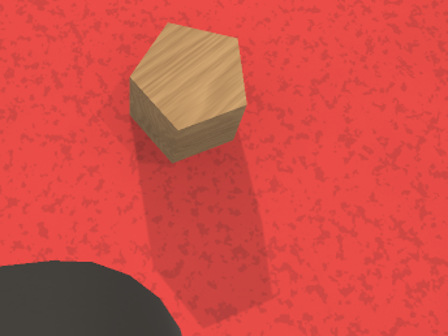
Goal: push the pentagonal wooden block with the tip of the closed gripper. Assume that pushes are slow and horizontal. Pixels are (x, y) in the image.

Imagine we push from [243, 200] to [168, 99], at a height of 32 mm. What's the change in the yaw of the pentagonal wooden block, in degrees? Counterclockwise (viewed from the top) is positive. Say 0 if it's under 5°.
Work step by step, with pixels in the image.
In the image, it goes mostly up.
The center of mass is at [188, 93]. Projected to the push's height, it's at [190, 81].
The push's line passes left of the center of mass.
Pushing up, left of the center of mass, turns it clockwise.
Answer: -28
